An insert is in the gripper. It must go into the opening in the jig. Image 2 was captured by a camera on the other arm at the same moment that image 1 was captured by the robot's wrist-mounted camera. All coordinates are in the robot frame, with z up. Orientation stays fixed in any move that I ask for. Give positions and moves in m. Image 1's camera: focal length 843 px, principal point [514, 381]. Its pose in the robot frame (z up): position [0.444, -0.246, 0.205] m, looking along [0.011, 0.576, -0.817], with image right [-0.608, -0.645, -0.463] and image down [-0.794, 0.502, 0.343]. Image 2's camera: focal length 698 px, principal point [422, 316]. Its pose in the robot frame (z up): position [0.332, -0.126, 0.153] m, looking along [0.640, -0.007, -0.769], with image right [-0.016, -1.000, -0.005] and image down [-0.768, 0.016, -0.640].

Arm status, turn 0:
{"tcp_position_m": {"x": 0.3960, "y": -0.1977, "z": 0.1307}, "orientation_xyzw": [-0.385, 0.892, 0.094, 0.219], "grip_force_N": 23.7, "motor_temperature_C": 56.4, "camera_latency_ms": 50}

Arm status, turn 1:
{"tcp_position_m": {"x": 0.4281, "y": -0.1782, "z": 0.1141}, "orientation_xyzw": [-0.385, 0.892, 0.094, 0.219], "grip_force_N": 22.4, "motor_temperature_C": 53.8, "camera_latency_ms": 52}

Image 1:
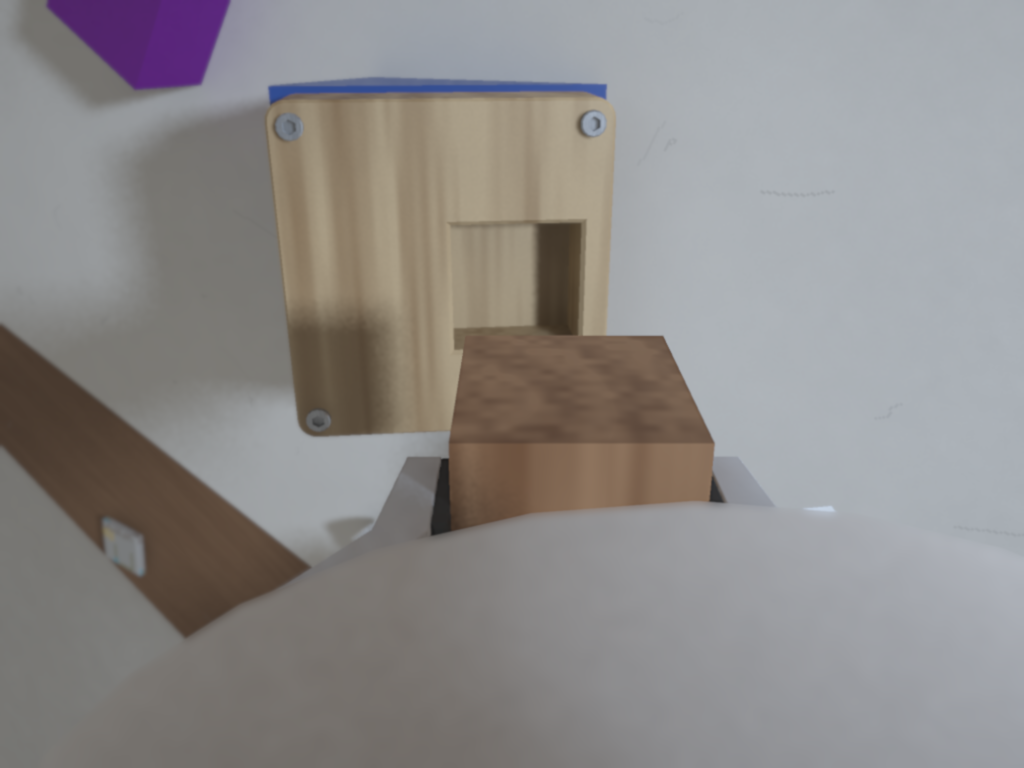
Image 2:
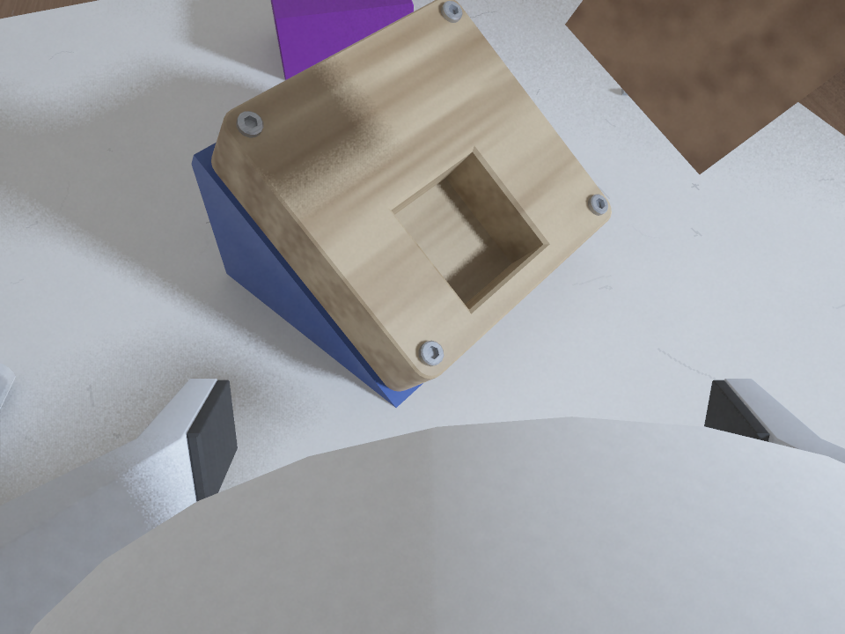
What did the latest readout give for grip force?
22.4 N
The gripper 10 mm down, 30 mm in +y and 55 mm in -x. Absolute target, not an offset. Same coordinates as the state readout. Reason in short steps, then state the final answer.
Now at {"x": 0.4281, "y": -0.1782, "z": 0.1141}
Move by {"x": -0.0550, "y": 0.0300, "z": -0.0100}
x: 0.4281 - 0.0550 = 0.3731
y: -0.1782 + 0.0300 = -0.1482
z: 0.1141 - 0.0100 = 0.1041
Answer: {"x": 0.3731, "y": -0.1482, "z": 0.1041}
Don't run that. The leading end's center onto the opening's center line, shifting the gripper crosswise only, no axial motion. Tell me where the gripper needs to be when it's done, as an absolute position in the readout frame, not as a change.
{"x": 0.4283, "y": -0.1792, "z": 0.1137}
